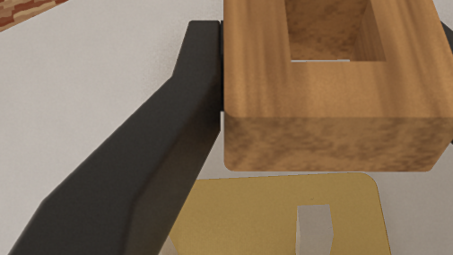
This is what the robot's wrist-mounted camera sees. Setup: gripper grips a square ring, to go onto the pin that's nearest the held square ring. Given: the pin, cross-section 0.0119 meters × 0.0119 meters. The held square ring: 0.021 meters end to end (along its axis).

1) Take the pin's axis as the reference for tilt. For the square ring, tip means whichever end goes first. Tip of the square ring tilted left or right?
Left

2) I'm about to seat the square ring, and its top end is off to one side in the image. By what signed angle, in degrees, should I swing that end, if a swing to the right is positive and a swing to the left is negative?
-6°

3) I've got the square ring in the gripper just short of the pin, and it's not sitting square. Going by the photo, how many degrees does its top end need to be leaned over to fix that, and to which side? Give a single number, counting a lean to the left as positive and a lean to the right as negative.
6°

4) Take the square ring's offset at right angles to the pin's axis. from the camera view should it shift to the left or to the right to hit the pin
to the right

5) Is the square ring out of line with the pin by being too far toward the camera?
Yes
